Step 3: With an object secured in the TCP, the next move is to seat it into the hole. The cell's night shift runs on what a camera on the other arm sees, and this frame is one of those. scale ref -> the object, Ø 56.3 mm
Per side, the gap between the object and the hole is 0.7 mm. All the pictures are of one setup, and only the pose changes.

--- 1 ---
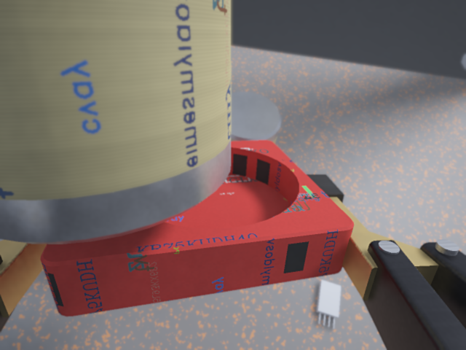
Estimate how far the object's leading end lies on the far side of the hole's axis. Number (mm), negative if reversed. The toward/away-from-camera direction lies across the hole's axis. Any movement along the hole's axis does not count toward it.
-20
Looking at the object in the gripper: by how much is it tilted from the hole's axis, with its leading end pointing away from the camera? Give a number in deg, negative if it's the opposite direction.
-1
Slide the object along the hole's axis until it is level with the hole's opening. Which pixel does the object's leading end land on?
x=120, y=217

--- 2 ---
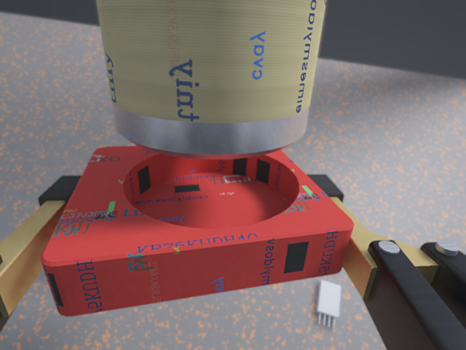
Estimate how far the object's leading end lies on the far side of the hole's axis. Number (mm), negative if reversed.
0
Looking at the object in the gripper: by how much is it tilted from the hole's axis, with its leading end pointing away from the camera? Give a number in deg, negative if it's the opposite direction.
0
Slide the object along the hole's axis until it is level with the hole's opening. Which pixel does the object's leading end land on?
x=212, y=176

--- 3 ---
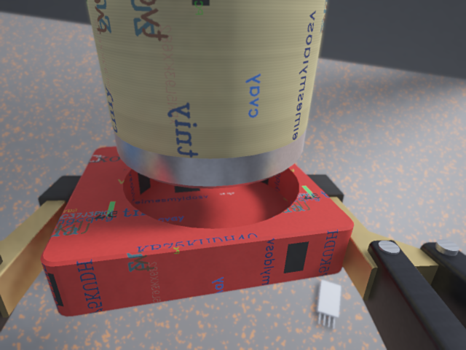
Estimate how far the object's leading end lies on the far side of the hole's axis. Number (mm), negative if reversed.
0
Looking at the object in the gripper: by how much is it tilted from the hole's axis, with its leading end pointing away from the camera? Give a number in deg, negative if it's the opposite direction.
+4
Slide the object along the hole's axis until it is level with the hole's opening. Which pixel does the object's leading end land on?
x=211, y=177

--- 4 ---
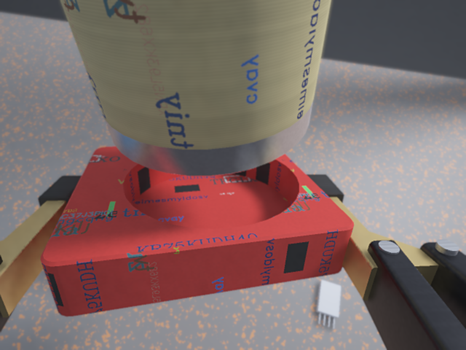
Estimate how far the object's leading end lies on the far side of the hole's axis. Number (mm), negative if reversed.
-3
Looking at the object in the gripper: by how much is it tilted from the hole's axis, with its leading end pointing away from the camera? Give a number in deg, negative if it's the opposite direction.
+15
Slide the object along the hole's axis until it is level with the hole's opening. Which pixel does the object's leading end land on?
x=210, y=180

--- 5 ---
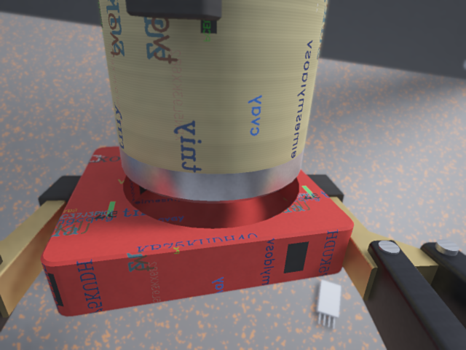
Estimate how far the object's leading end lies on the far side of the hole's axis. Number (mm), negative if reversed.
0
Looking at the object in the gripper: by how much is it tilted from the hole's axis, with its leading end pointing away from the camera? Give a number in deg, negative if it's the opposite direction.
0
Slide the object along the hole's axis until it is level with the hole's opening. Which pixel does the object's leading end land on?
x=213, y=176
